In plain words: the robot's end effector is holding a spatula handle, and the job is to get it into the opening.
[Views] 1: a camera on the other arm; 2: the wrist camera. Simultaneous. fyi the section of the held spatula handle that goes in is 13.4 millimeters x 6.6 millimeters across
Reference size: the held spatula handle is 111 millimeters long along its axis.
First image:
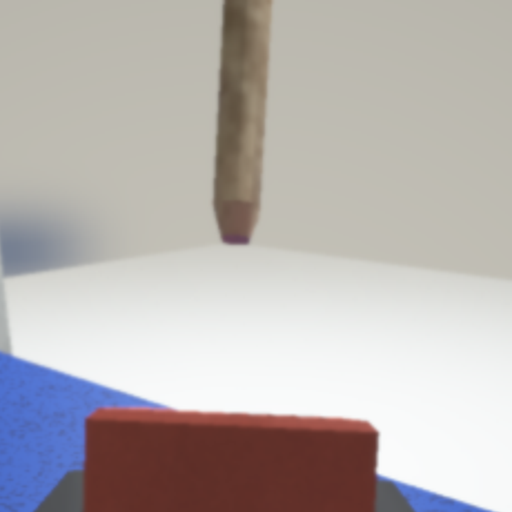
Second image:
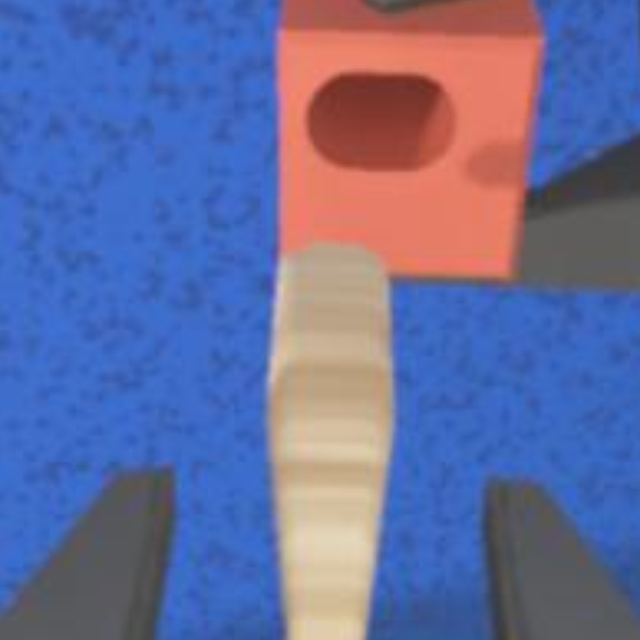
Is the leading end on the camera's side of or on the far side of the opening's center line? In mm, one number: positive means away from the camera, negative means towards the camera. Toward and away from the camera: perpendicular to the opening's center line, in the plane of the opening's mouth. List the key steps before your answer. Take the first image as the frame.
The first image: leading end at [235, 240], opening at [278, 414]
The second image: leading end at [333, 258], opening at [381, 122]
Let g be the gap along the axis, d the offset away from the first image's camera, and s the offset to the right in the first image
s ≈ -7.3 mm
In the first image it looks 24.5 mm out along the axis: 1.0 g + 0.01 d = 24.5
In the second image it looks -6.4 mm across the axis (right is positive): -1.0 d + 0.08 s = -6.4
Solving: g = 24.4 mm, d = 5.8 mm
So: 5.8

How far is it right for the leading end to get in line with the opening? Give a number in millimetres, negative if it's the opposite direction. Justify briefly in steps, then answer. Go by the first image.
Leading end at [235, 240], opening at [278, 414]
Gap along the axis ≈ 24.5 mm
Pushed straight in, it lands at [227, 411]
Its miss has a component of 50.9 px left
Scale that way ≈ 6.92 px/mm
Offset = 50.9 / 6.92 = 7.4 mm
So: 7.4

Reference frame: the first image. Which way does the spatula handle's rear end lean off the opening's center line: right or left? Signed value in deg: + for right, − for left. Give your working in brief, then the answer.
Leading end at [235, 240]
20 mm back along its center line: [243, 92]
If it were straight, that would be at [241, 92]
The difference has a component of 1.7 px right
At about 7.13 px/mm, that's 1.7 / 7.13 = 0.2 mm
Its rear end leans asin(0.2 / 20) = 1° that way, so its leading end points left
So: 1

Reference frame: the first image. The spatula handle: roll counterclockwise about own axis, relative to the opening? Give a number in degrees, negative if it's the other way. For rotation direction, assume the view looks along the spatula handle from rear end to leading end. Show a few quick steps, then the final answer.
Across its leading end, its midline runs from [221, 239] to [248, 240]
Matched to the opening, that would run from [221, 239] to [248, 240]
So it's rolled about 0°
So: 0
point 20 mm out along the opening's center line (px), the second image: [383, 188]
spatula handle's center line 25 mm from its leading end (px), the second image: [331, 365]
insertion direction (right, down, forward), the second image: [0.01, -0.66, 0.75]
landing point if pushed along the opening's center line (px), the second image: [336, 173]
